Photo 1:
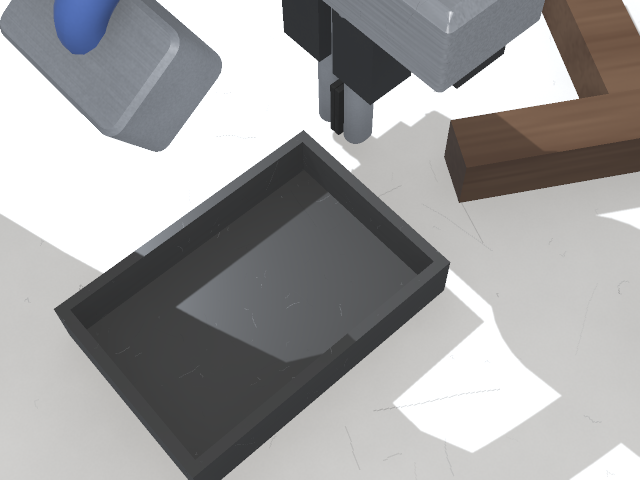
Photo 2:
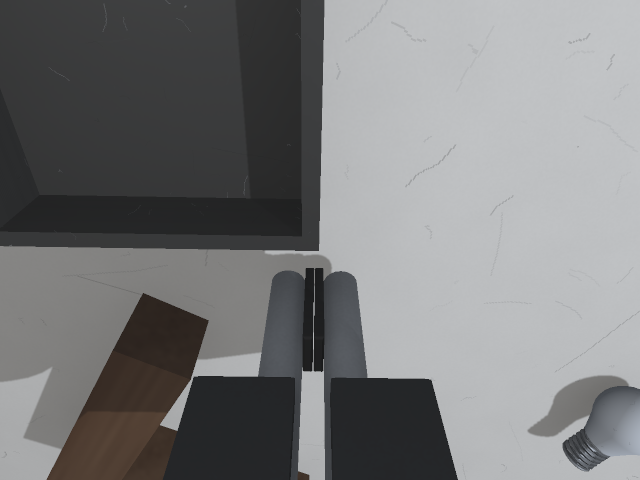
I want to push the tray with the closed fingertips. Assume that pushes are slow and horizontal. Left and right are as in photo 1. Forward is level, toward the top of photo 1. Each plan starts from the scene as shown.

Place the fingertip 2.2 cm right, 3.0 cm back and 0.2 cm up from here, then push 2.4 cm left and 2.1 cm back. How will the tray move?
It slides along with almost no turn.

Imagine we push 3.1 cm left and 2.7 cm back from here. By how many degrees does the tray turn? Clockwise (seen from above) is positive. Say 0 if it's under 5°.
-11

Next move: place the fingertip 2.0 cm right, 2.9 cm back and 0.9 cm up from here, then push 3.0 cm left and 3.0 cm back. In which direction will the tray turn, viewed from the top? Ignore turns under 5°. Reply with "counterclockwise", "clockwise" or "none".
none

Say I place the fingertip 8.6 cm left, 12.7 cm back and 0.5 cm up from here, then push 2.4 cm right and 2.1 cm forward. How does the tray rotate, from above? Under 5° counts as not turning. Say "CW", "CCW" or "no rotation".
no rotation

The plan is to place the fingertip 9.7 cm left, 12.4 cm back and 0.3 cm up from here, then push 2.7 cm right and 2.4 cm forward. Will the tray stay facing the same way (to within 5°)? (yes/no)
yes

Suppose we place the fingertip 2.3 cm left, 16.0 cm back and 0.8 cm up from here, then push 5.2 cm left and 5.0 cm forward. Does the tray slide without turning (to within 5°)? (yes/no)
no

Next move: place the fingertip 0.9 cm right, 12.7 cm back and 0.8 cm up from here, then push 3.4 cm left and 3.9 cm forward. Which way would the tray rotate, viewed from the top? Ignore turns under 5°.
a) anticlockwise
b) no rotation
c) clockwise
b

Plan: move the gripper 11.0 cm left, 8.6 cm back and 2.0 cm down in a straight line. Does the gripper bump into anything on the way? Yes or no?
Yes

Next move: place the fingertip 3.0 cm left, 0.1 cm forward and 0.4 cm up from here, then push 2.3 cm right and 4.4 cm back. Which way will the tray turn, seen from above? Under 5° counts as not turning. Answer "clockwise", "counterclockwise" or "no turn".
clockwise

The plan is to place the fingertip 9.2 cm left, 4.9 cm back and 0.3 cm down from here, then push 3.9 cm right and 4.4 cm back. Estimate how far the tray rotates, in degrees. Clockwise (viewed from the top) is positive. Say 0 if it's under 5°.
-30
